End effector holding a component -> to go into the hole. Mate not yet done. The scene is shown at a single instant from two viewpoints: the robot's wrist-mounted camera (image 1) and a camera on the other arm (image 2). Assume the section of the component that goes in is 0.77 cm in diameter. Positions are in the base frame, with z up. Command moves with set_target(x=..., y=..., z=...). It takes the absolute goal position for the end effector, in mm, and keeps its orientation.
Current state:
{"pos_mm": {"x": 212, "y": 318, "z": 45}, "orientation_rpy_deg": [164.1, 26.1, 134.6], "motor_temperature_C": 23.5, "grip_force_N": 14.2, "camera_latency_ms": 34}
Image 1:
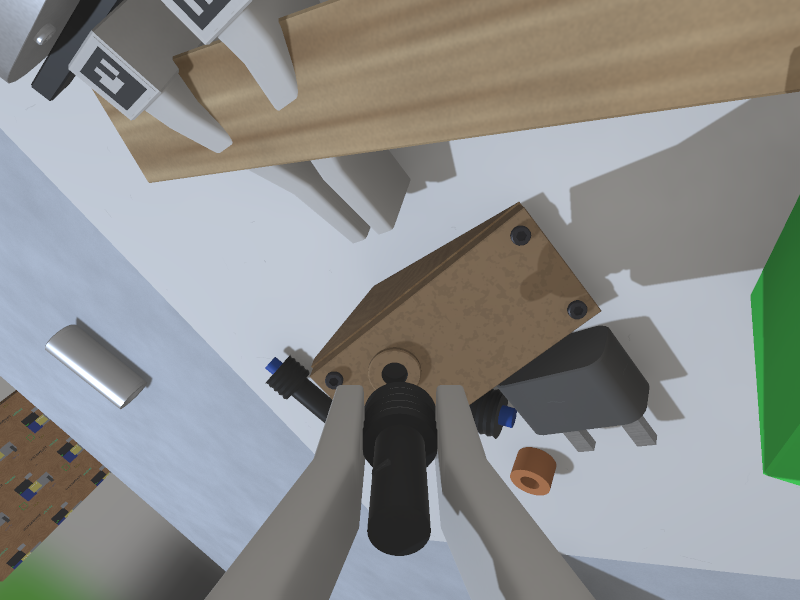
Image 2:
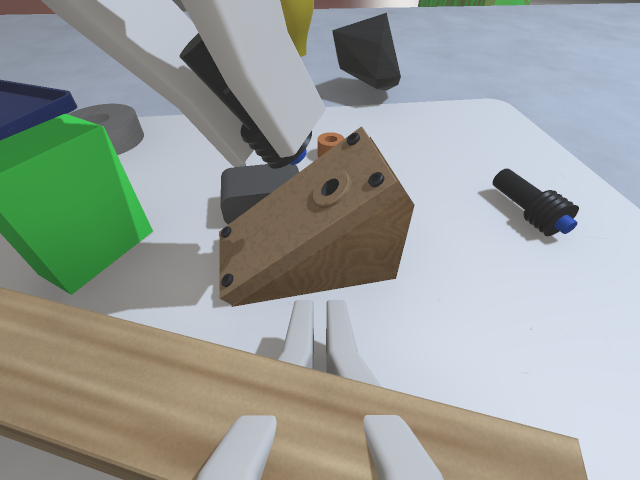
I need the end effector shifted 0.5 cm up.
set_target(x=212, y=318, z=50)
